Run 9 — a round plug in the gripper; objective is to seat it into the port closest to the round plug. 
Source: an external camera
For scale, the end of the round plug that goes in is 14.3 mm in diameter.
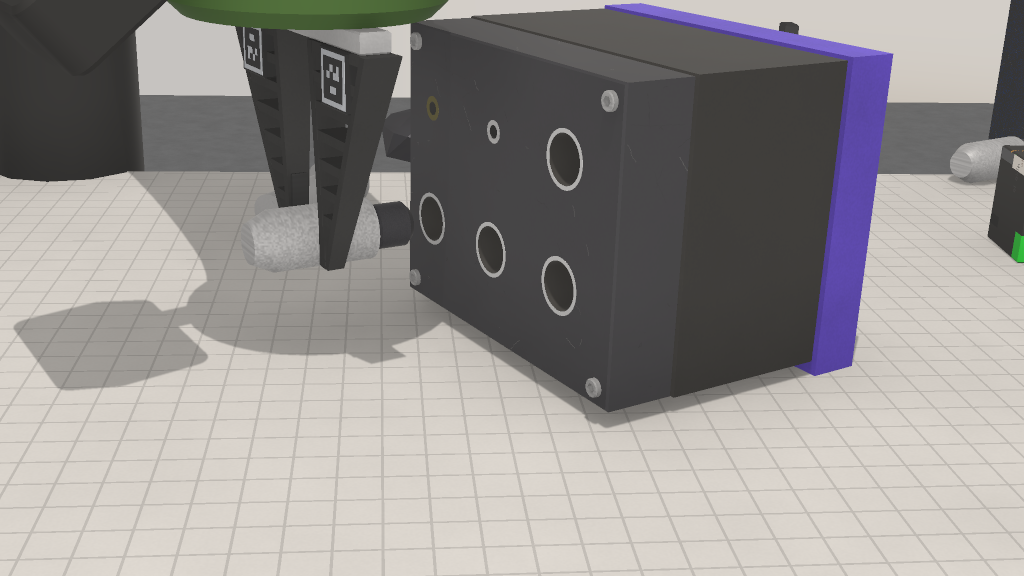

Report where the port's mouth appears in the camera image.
x=431, y=218

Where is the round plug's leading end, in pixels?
x=407, y=222

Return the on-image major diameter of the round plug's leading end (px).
31

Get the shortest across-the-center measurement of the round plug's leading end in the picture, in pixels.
13

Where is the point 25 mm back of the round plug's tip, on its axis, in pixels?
x=335, y=232

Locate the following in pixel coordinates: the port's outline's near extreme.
x=442, y=217

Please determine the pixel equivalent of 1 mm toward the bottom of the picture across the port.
3.1

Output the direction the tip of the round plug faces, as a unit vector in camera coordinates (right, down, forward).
[0.86, -0.15, 0.48]

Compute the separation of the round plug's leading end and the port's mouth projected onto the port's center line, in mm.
9

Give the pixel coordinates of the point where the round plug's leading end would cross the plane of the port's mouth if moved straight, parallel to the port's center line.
x=431, y=218

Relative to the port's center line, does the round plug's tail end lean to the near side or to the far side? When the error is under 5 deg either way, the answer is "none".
none

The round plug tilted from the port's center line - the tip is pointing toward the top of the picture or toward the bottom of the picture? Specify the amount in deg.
1 deg down

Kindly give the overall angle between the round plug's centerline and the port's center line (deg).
2
